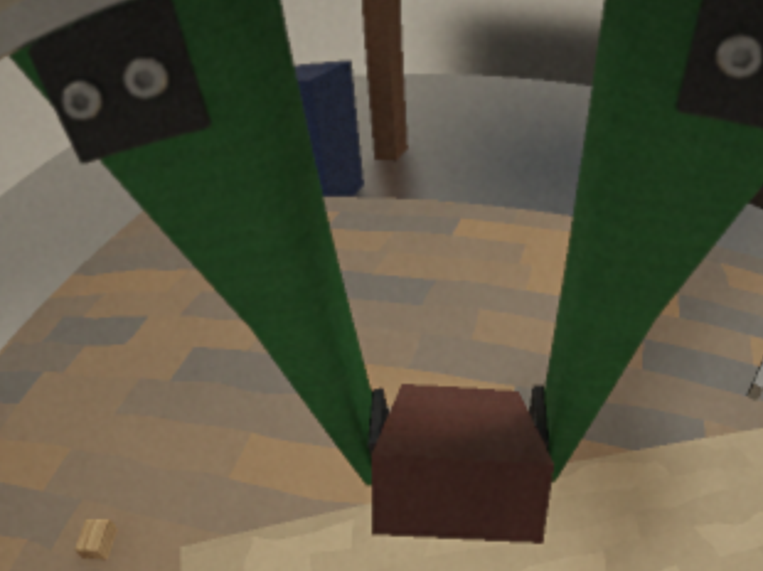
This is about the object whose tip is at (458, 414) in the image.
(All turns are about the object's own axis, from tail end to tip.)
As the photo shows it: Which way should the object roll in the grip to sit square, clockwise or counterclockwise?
Counterclockwise
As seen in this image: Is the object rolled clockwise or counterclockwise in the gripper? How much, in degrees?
5° clockwise
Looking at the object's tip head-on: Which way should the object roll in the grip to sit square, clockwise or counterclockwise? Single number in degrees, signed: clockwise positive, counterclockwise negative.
+5
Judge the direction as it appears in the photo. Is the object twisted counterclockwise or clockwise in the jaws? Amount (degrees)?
5° clockwise
